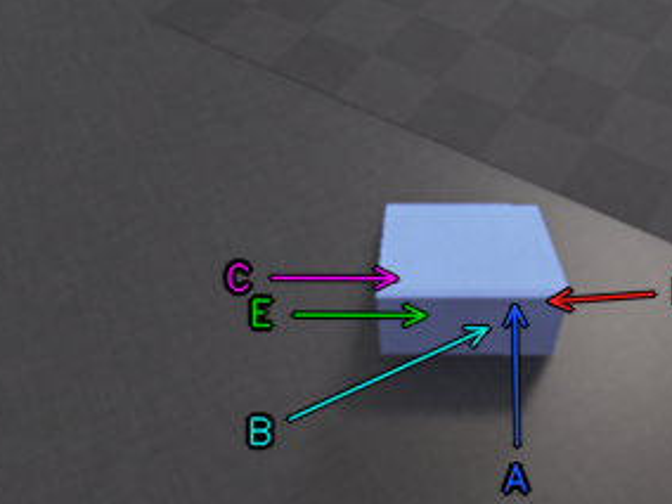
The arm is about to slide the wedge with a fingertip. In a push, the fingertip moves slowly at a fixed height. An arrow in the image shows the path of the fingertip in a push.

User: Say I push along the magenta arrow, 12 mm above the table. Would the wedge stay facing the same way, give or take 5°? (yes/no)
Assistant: yes
